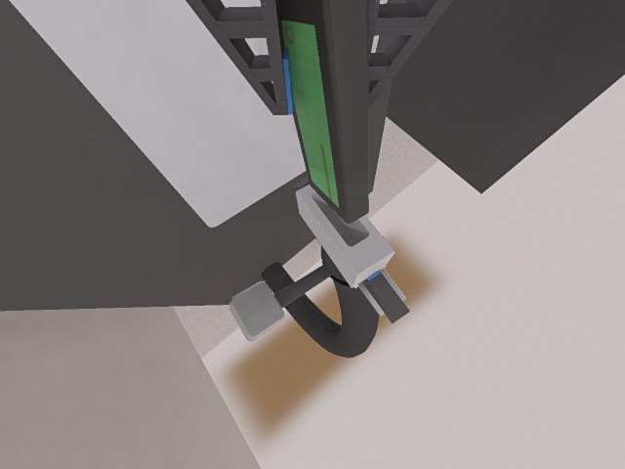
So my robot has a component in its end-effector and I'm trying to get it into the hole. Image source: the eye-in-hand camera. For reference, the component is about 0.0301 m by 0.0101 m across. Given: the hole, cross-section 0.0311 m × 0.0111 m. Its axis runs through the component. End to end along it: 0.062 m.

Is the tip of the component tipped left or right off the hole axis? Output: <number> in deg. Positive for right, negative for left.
10

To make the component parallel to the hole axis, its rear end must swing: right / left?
Right

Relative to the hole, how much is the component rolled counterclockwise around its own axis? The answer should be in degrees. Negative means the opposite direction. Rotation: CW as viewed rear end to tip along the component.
-1

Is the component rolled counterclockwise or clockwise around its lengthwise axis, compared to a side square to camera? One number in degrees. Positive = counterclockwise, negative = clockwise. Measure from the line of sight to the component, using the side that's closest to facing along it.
28

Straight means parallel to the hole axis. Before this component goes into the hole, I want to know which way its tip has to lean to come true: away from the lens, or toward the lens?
Away from the lens

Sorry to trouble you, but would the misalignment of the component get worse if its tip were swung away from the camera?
No

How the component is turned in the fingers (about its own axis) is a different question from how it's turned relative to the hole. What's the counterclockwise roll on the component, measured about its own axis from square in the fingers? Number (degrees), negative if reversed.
30
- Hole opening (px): (339, 214)
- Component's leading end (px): (336, 197)
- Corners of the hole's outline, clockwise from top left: (309, 195), (330, 184), (371, 235), (349, 248)
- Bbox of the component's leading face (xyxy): [308, 174, 370, 225]
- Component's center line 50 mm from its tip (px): (316, 49)
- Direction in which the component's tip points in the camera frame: [0.18, 0.62, 0.76]
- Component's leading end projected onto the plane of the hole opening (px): (335, 209)
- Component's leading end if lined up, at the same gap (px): (340, 201)
